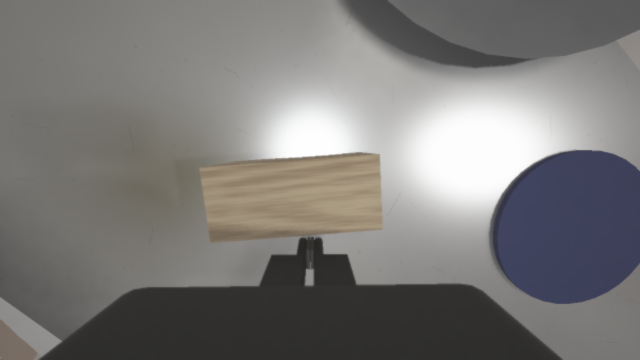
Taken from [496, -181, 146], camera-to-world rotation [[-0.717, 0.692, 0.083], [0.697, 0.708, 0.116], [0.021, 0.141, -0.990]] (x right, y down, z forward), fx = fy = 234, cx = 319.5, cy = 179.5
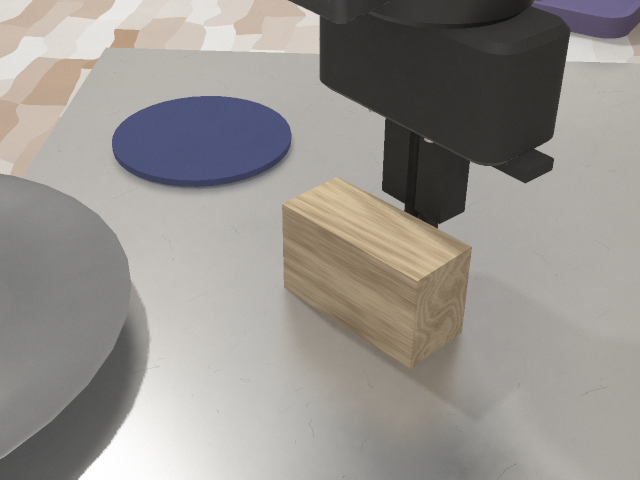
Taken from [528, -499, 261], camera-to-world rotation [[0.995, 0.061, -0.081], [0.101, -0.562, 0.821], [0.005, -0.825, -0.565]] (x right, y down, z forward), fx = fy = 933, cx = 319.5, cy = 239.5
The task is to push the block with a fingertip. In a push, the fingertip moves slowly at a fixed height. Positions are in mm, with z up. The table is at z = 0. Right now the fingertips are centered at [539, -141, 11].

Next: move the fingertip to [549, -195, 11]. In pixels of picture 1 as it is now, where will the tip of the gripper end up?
[233, 194]

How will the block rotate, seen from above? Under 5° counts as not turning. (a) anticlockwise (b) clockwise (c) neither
b
